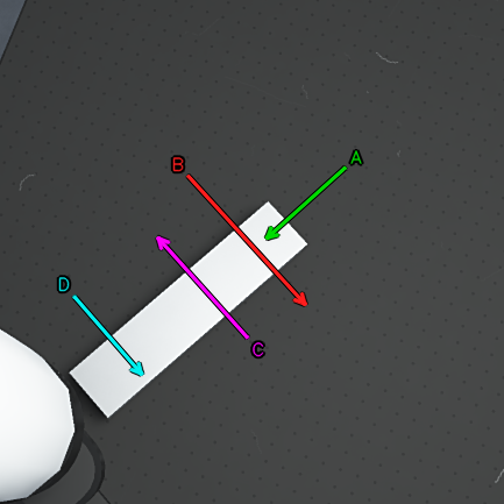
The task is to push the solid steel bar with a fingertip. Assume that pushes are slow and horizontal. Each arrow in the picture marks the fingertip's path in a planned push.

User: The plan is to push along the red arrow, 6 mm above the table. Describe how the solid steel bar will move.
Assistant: It slides, and turns clockwise by about 40° (seen from above).
